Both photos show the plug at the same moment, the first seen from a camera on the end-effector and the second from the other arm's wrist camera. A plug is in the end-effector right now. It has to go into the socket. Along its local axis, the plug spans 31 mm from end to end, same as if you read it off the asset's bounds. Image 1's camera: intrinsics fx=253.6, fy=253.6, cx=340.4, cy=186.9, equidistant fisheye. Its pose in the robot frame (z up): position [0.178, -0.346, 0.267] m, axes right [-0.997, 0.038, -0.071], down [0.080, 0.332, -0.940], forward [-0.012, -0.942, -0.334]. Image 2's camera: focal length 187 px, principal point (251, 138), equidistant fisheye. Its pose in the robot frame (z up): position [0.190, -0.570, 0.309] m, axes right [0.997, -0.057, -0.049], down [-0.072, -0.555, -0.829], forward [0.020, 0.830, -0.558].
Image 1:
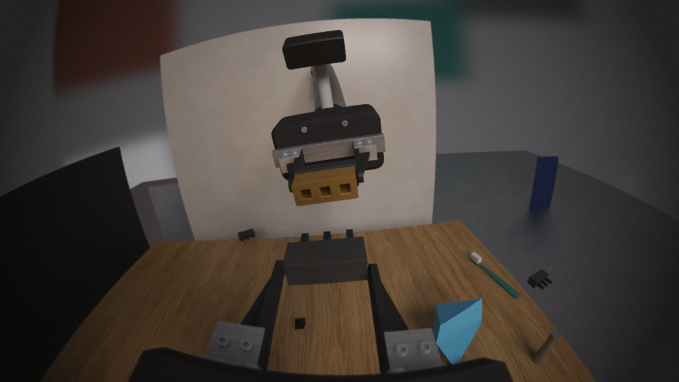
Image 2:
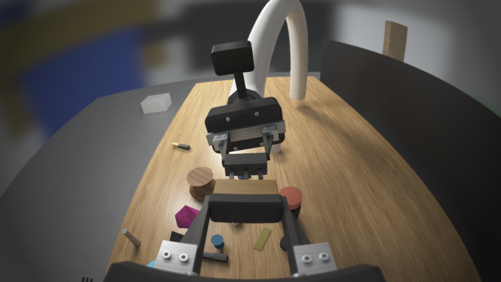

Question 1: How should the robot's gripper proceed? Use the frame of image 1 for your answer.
Swing the plug's back end 4° farther from the camera, pivoting on its leading end. Turn it 3° counterclockwise, as seen from its back end. Shift the plug 2.7 mm left and 11.7 mm closer to the camera. Then guide it straight in.

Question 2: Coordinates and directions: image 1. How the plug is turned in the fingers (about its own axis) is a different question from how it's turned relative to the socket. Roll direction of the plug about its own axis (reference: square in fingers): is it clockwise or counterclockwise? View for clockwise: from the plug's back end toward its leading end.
counterclockwise
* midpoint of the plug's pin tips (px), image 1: (327, 234)
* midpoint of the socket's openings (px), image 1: (325, 191)
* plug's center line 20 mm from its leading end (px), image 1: (326, 258)
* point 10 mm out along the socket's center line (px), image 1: (324, 200)
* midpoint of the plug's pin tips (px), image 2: (246, 180)
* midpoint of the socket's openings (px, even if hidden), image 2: (246, 188)
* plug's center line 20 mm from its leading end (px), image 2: (245, 165)
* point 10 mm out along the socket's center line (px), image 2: (246, 179)
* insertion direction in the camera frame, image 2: [0.02, 0.41, -0.91]
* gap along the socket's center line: 24.7 mm
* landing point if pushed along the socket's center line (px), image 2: (245, 201)
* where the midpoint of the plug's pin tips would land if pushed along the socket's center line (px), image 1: (328, 208)
